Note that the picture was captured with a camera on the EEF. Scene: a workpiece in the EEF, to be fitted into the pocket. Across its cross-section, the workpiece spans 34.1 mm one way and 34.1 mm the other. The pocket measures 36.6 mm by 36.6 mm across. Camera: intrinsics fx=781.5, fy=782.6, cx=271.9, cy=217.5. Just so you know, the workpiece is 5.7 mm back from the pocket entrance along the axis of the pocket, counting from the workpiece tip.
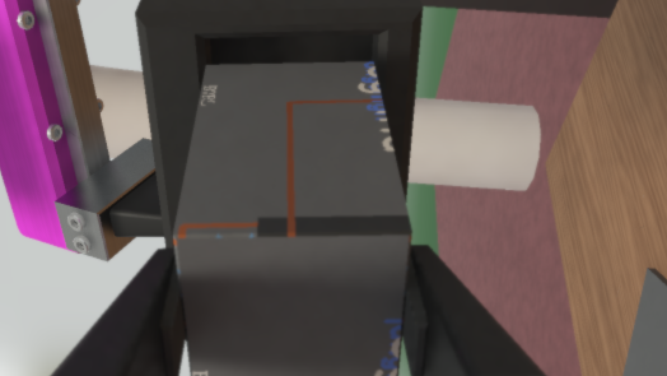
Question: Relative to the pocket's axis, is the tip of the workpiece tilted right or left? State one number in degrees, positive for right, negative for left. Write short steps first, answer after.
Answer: Tip at [290, 135]
50 mm back along its center line: [292, 285]
If it were straight, that would be at [292, 285]
The difference has a component of 0.0 px right
At about 6.1 px/mm, that's 0.0 / 6.1 = 0.0 mm
Its back end leans asin(0.0 / 50) = 0° that way
Answer: 0

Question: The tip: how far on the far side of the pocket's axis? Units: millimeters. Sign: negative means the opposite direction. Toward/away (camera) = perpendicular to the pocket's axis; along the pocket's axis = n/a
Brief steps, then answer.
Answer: Tip at [290, 135], pocket at [292, 118]
Gap along the axis ≈ 5.7 mm
Pushed straight in, it lands at [290, 123]
Its miss has a component of 5.2 px away from the camera
Scale that way ≈ 4.02 px/mm
Offset = 5.2 / 4.02 = 1.3 mm
Answer: 1.3

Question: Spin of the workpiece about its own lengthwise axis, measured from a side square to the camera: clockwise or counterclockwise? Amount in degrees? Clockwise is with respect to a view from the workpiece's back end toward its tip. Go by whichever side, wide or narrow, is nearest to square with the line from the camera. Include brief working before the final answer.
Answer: Across its tip, its midline runs from [214, 137] to [367, 134]
Square to the camera, that would run from [214, 137] to [367, 134]
So it's rolled about 0°
Answer: 0°
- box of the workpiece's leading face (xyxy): [208, 62, 371, 201]
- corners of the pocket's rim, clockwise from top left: [203, 41], [379, 37], [371, 186], [215, 188]
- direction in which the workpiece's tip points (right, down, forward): [0.01, -0.57, 0.82]
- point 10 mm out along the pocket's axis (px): [292, 140]
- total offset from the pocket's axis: 1.4 mm
